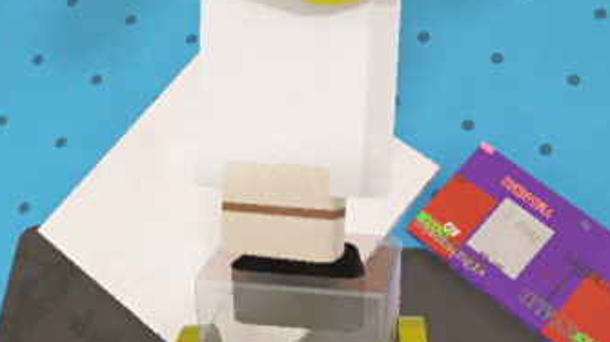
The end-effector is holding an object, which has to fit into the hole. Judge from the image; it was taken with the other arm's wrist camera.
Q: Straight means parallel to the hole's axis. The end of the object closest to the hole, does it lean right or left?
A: It leans left.

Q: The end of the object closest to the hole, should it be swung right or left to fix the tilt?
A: It should be swung right.

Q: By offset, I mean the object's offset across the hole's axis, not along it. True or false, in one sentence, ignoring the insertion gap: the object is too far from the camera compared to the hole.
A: False, it is not too far from the camera.

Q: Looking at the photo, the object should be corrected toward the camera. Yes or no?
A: No

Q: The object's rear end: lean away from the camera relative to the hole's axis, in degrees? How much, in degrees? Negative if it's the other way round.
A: 19

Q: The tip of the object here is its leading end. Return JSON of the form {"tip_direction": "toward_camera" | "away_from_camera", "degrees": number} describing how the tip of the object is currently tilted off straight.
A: {"tip_direction": "toward_camera", "degrees": 19}

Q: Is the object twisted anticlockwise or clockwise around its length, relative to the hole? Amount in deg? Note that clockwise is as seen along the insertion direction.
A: Clockwise, 17°
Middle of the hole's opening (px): (302, 256)
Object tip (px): (289, 254)
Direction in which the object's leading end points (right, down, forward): [-0.05, 0.99, 0.12]
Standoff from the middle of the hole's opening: 2.3 mm
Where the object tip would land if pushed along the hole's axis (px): (290, 272)
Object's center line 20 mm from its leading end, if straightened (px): (284, 71)
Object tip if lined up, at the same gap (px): (302, 238)
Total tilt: 19°
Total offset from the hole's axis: 4.3 mm
